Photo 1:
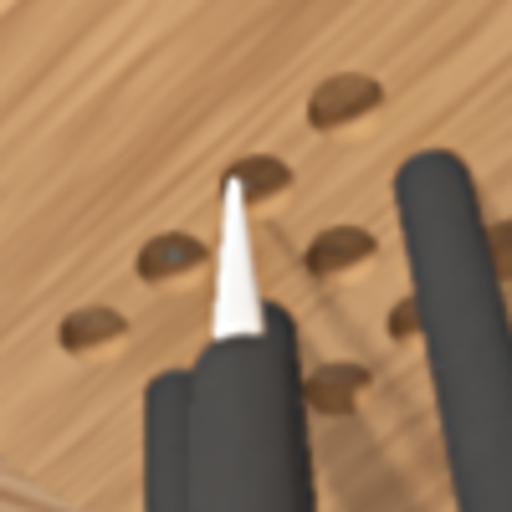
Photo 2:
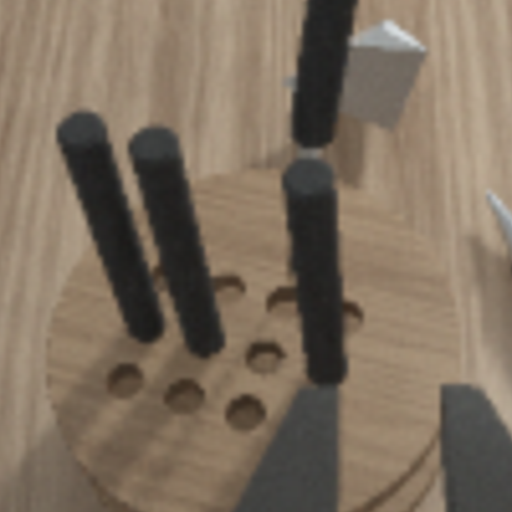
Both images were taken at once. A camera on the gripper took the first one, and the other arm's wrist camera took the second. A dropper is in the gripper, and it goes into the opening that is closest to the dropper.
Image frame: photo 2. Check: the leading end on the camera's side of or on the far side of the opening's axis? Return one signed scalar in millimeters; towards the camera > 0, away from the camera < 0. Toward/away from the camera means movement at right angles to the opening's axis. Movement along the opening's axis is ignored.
-3.8
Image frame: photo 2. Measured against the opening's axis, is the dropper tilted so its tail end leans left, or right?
right
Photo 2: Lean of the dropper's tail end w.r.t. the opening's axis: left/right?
right
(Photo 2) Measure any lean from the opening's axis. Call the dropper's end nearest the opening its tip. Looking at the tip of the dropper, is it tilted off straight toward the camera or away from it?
Toward
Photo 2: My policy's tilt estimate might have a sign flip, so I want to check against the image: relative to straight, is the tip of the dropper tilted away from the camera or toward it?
The tip is tilted toward the camera.
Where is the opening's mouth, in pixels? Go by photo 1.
(257, 187)
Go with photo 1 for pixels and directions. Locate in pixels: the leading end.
(234, 184)
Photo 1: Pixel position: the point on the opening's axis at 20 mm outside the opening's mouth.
(267, 281)
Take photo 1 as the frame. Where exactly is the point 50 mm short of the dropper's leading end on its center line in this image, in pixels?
(241, 370)
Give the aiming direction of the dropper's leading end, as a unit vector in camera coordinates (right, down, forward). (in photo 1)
[0.00, -0.49, 0.87]
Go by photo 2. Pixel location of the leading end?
(288, 281)
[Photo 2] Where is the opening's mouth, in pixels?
(284, 303)
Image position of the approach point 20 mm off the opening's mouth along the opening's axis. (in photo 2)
(278, 259)
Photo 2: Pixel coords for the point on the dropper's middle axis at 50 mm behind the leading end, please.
(310, 137)
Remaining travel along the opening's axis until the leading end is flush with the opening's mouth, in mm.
3.6 mm
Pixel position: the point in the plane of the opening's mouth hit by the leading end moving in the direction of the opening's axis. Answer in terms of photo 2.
(289, 289)
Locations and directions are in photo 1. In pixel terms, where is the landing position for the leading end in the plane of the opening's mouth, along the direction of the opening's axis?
(233, 168)
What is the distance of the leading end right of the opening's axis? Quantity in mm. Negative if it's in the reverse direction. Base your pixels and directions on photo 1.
-2.8
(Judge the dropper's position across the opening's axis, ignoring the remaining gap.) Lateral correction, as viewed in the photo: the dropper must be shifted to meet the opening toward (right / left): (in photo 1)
Right
